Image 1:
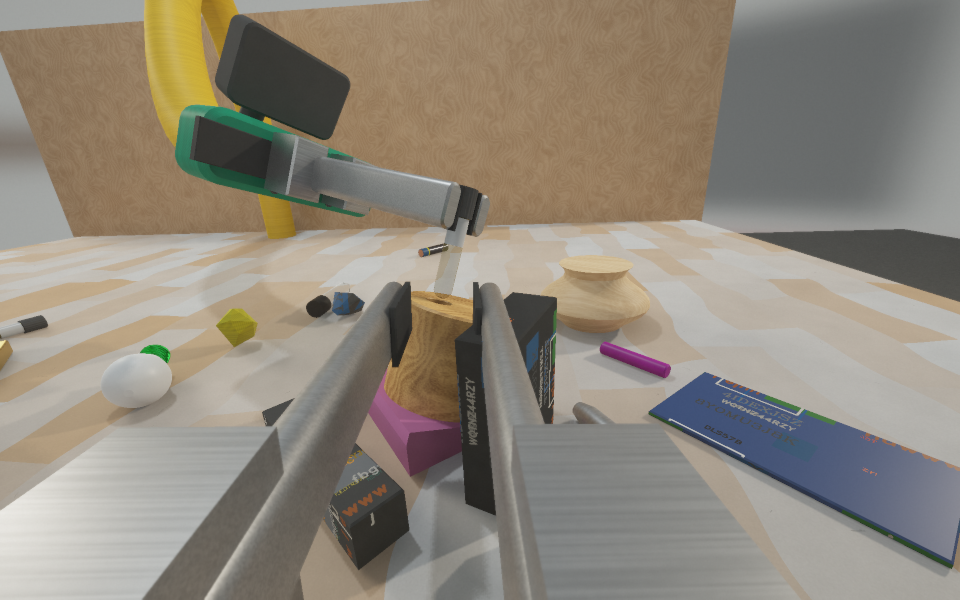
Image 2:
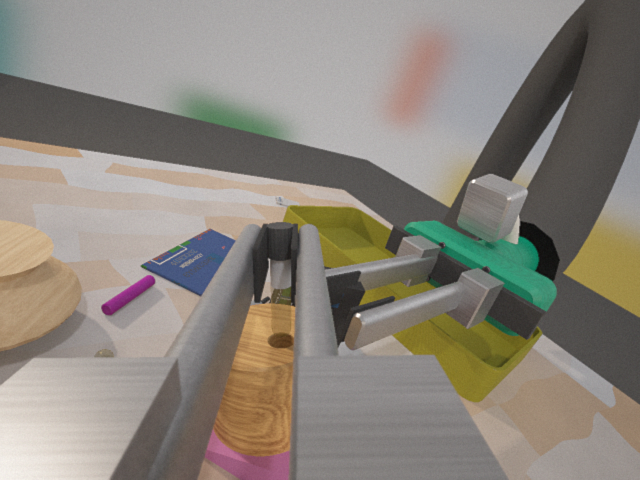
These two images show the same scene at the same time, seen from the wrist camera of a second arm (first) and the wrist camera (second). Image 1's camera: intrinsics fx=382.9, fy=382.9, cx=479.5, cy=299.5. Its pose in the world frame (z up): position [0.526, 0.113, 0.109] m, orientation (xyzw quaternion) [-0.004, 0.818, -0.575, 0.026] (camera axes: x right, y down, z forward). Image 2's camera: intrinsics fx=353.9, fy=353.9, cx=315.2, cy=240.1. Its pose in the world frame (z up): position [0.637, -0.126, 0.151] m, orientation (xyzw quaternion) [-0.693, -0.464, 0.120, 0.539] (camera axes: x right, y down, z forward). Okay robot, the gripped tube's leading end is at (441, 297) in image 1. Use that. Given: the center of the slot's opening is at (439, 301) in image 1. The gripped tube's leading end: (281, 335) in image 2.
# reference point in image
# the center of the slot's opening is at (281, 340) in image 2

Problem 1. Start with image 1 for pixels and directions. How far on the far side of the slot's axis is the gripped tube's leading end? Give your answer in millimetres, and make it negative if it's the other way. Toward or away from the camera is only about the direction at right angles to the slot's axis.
-0.4
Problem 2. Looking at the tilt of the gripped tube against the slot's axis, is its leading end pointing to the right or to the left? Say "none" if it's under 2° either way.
none
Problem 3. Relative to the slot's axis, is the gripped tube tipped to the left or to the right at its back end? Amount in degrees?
0°
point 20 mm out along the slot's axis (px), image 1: (449, 256)
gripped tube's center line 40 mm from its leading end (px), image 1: (462, 206)
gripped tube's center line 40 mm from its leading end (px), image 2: (280, 245)
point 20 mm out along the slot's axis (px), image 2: (280, 296)
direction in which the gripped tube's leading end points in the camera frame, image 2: [-0.02, 0.95, 0.31]
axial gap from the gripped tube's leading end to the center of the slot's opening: 1.7 mm
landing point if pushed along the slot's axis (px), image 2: (281, 339)
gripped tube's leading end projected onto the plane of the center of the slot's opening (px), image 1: (440, 301)
